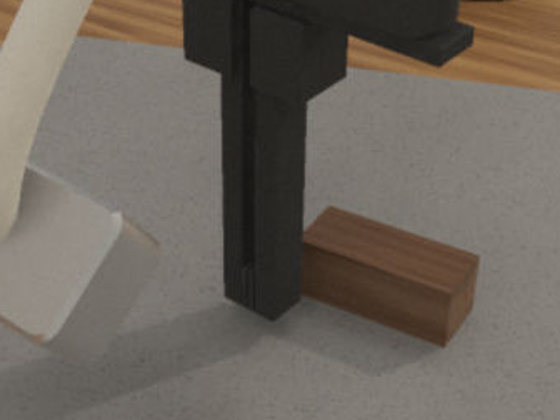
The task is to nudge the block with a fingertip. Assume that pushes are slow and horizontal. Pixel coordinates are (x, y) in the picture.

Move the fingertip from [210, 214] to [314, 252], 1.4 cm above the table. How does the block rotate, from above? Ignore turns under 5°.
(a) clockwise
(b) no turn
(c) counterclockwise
b
